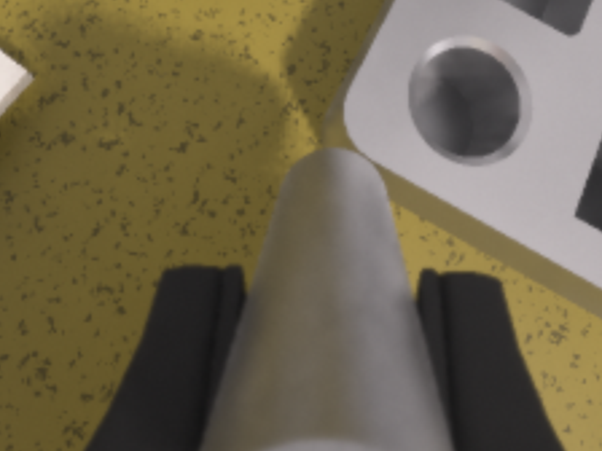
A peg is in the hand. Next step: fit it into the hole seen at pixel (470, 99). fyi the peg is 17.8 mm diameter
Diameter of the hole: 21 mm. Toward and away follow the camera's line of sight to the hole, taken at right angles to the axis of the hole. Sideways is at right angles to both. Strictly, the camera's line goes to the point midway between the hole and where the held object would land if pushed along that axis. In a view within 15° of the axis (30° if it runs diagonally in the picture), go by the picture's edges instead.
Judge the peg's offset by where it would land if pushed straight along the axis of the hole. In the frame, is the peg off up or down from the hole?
down

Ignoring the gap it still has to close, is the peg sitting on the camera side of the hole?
Yes

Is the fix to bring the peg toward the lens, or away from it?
Away from the lens, 33.0 mm.

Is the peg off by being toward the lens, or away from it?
Toward the lens, 33.0 mm.

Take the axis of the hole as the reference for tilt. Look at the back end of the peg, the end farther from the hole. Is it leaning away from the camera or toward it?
Toward it

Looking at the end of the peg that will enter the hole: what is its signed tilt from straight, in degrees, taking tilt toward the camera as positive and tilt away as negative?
-15°

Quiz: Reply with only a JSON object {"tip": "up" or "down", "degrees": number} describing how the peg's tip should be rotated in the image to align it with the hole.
{"tip": "down", "degrees": 12}

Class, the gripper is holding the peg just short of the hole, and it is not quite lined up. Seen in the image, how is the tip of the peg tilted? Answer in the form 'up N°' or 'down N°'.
up 12°
